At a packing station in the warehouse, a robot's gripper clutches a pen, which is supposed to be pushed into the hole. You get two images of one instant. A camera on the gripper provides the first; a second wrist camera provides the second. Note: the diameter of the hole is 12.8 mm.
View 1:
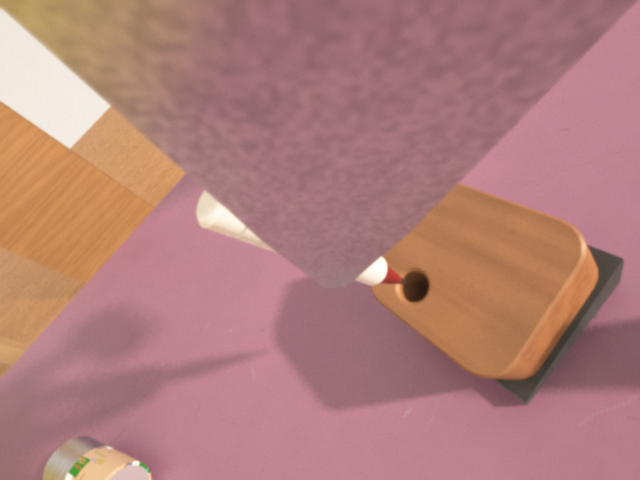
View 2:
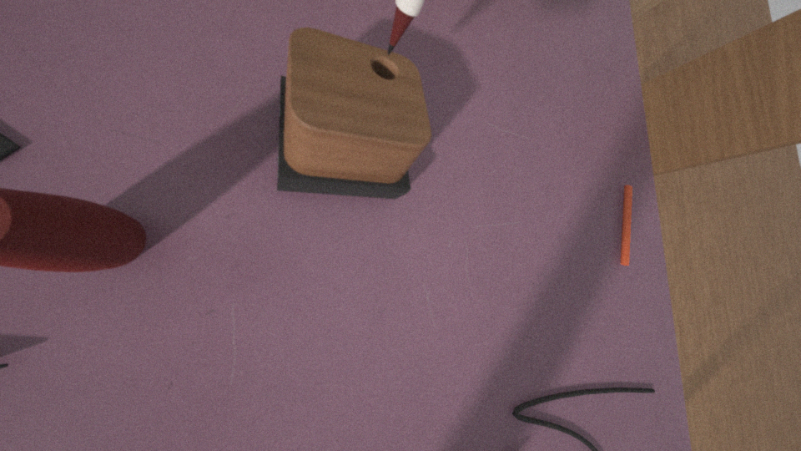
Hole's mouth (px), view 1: (412, 285)
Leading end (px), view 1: (405, 282)
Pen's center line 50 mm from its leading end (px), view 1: (319, 248)
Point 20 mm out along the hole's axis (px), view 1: (386, 275)
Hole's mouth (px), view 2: (384, 67)
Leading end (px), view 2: (388, 54)
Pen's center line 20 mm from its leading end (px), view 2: (405, 11)
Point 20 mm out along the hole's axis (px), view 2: (400, 29)
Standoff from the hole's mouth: 8 mm
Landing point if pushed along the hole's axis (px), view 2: (383, 67)
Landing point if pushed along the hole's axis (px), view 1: (414, 286)
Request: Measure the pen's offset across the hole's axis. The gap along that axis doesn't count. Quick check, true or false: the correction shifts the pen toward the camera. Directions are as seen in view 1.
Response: False
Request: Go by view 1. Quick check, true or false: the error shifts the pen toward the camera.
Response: True
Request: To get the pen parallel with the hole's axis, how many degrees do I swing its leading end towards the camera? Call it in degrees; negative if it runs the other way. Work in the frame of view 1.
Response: 0
